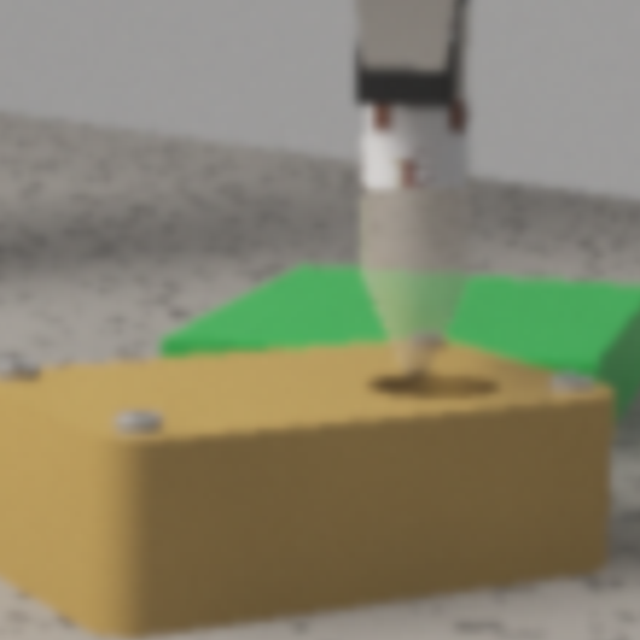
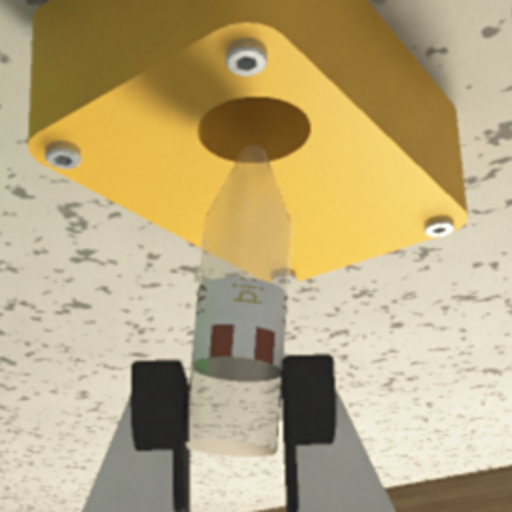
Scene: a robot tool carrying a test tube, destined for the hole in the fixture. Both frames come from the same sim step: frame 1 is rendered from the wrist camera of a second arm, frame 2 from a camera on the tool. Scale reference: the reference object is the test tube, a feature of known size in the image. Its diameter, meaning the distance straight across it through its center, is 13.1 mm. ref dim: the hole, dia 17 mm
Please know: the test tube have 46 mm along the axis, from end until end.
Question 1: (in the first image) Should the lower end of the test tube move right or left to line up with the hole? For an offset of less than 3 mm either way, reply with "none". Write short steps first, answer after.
Leading end at (416, 371), hole at (434, 386)
Gap along the axis ≈ 1.7 mm
Pushed straight in, it lands at (415, 385)
Its miss has a component of 18.8 px left
Scale that way ≈ 7.92 px/mm
Offset = 18.8 / 7.92 = 2.4 mm
Answer: none
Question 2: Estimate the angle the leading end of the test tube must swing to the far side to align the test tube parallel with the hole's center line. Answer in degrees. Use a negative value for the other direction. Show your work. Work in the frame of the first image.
If it were straight, the test tube would be seen about 80° from end-on
It's seen about 86° from end-on
Its rear end leans 86 - 80 = 6° to the far side, so its leading end points to the near side
Answer: +6
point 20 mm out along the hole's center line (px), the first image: (439, 228)
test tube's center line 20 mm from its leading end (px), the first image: (417, 212)
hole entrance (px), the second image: (254, 132)
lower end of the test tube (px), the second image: (254, 151)
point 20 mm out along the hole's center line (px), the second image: (259, 255)
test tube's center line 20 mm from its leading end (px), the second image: (244, 275)
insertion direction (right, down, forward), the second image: [-0.03, -0.97, 0.25]
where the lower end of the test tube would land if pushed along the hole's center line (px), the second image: (253, 141)
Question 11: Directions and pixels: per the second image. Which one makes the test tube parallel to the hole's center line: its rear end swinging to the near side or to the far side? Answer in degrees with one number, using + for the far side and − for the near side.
-2
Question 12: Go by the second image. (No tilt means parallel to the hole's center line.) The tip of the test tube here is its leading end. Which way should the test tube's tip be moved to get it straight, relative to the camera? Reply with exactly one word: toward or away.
away
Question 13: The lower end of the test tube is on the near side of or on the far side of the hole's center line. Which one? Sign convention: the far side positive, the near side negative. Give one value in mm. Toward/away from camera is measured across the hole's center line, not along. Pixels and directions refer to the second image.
+2.4
